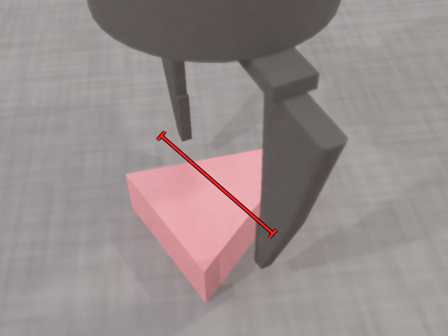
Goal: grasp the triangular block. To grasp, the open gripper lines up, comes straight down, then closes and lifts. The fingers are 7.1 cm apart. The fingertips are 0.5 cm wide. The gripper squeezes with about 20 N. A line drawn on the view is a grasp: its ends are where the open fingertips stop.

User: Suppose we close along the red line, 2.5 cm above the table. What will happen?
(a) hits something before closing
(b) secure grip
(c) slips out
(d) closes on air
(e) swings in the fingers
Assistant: d
